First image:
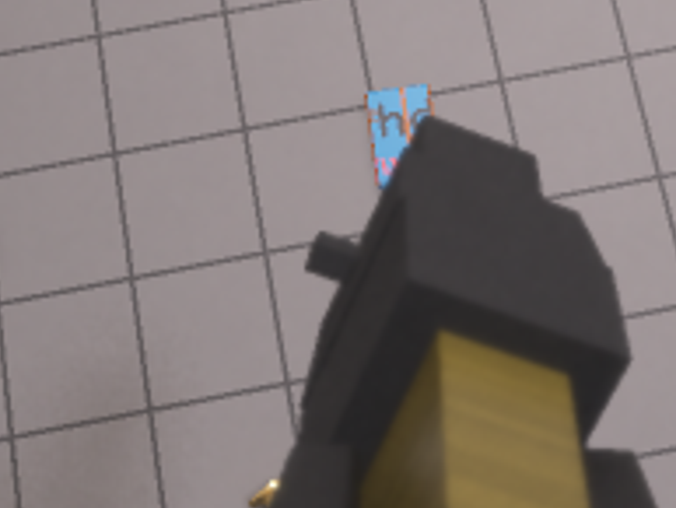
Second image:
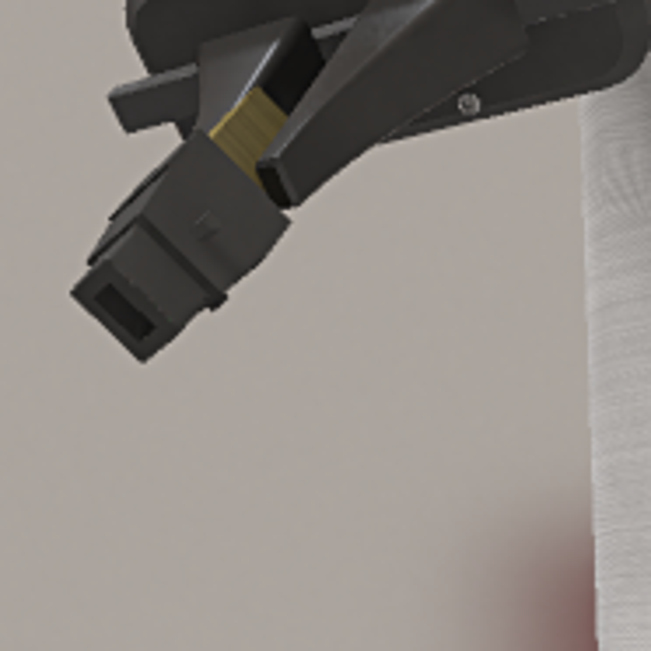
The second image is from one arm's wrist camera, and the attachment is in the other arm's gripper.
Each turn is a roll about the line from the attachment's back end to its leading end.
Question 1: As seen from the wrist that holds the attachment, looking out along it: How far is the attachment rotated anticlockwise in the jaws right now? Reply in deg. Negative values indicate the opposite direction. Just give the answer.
-22

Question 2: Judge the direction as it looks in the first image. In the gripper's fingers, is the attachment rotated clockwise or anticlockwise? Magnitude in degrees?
22 degrees clockwise
